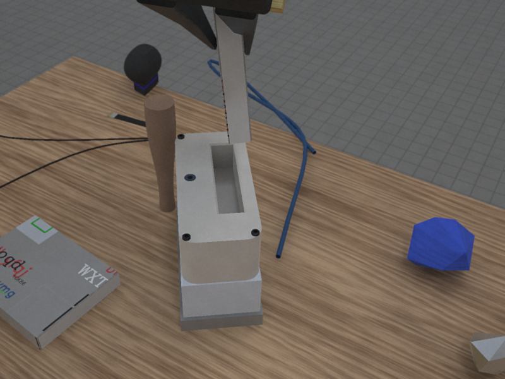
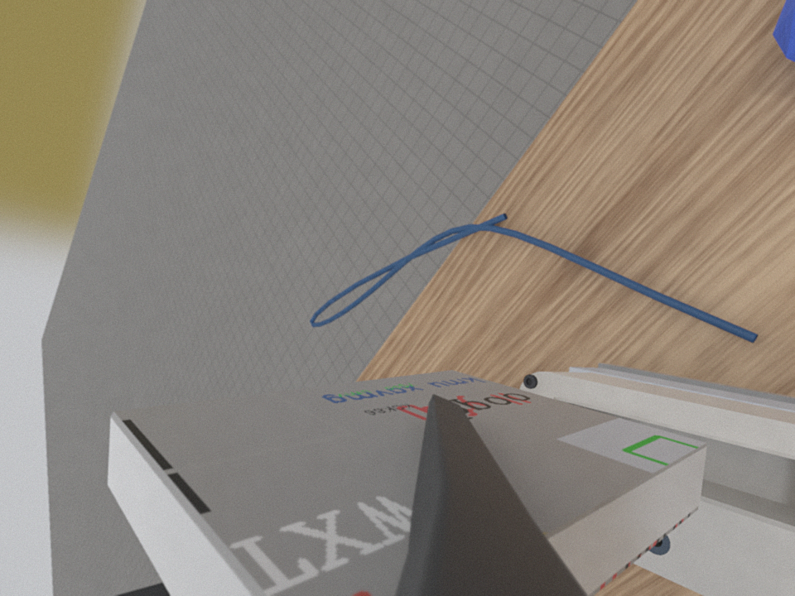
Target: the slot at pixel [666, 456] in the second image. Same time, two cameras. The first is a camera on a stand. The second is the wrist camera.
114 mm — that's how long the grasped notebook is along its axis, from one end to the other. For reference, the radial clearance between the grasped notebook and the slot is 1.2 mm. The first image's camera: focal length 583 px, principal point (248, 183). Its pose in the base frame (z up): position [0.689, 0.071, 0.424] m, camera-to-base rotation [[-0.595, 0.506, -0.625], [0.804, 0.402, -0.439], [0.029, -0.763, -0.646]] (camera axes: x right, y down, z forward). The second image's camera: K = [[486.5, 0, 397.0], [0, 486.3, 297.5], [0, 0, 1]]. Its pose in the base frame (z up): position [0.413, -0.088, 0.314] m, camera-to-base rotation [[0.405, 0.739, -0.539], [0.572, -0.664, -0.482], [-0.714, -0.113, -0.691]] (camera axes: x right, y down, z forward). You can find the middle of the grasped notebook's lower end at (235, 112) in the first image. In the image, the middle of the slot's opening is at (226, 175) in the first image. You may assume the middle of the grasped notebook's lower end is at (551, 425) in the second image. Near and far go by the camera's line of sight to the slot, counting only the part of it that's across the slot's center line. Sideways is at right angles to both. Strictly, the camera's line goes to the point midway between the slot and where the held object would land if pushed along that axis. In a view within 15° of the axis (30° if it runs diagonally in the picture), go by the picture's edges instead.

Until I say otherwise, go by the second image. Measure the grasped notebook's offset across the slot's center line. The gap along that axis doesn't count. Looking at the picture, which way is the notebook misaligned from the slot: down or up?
Up

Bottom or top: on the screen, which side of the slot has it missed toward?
top

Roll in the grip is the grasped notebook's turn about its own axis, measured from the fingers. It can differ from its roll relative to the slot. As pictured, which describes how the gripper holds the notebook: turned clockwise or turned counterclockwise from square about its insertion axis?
It's held turned counterclockwise from square.

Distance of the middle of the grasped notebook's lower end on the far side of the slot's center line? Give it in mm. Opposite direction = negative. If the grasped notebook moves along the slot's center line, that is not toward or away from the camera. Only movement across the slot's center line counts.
13

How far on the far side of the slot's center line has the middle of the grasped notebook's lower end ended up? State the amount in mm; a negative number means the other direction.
13

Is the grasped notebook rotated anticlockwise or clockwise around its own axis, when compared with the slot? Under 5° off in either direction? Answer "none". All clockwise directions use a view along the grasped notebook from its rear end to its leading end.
none

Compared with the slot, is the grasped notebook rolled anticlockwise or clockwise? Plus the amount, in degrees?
1° clockwise

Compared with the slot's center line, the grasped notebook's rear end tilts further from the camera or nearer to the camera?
further

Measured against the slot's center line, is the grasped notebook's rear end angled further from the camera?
yes

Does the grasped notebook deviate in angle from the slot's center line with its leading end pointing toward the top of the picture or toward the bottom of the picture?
up

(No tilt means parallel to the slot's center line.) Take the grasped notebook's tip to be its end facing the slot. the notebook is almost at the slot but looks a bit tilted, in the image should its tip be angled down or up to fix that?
its tip should be angled down.

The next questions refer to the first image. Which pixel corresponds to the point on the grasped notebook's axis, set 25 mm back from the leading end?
(233, 84)

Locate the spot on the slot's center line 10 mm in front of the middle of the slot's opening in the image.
(226, 166)

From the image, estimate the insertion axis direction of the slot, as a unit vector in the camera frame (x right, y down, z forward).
[-0.03, 0.76, 0.65]

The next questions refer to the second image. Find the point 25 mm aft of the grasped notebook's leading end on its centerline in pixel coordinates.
(503, 439)

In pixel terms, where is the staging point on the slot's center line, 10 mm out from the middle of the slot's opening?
(656, 459)

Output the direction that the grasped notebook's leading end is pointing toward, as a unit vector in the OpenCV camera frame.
[0.74, 0.02, 0.67]

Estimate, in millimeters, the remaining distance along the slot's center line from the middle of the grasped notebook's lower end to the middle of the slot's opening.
48 mm

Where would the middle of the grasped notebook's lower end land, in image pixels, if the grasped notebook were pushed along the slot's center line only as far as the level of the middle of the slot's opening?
(613, 416)

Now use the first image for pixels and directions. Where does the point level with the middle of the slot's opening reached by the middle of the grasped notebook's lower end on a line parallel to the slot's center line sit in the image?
(235, 160)
